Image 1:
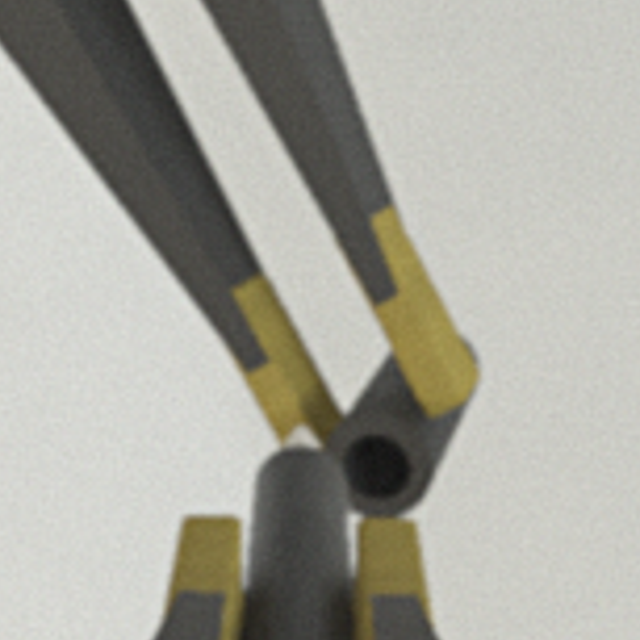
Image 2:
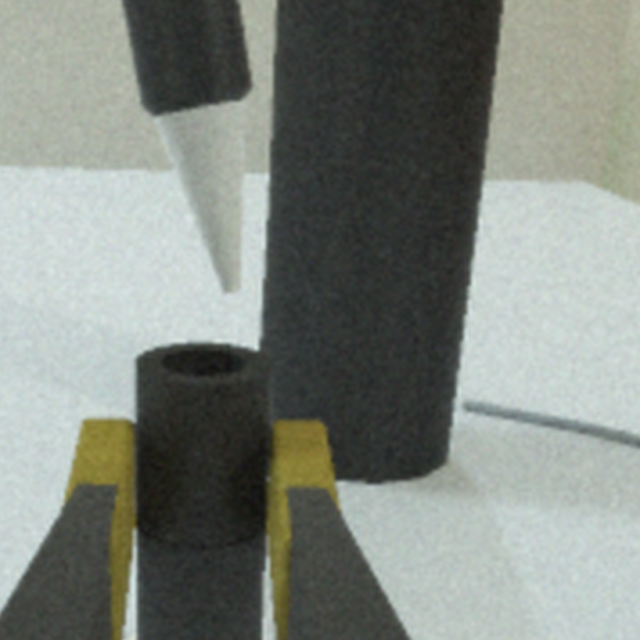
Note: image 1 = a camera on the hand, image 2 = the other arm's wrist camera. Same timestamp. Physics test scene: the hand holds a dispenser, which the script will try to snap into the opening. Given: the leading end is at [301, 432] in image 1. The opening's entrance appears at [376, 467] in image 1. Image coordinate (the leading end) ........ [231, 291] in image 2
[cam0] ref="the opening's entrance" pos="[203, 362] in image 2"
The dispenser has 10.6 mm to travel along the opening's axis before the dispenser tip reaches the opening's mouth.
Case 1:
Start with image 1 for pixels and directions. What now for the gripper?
Swing the dispenser's back end 14° to the left, pivoting on its leading end. Move the dispenser 7.7 mm to the right and 7.9 mm toward the bottom of the picture. Then guide it straight in.
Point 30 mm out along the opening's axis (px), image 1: [325, 556]
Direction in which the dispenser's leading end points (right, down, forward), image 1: [0.00, -0.42, 0.91]
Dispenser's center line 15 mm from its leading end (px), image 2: [204, 135]
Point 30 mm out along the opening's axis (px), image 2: [208, 74]
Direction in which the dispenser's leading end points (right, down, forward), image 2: [0.18, 0.95, 0.26]
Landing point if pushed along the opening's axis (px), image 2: [229, 394]
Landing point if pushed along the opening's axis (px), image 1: [320, 407]
